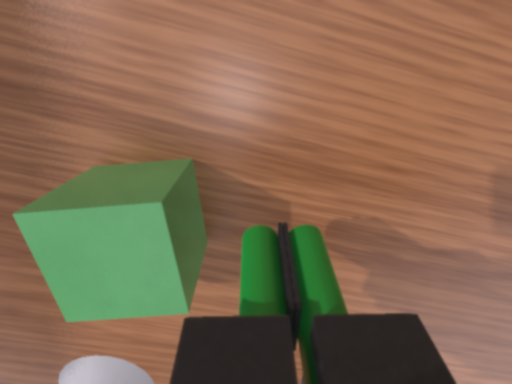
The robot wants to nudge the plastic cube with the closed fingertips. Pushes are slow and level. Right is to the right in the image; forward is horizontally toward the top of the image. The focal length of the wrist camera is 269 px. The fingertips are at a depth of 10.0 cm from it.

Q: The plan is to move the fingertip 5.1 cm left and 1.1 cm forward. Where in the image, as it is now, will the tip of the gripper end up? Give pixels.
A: [136, 219]

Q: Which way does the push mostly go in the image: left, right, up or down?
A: left

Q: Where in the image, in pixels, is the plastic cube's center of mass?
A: [135, 231]

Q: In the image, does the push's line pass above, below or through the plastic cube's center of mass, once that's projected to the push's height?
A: Above it

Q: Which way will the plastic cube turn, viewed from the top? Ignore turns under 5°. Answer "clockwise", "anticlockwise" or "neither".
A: anticlockwise
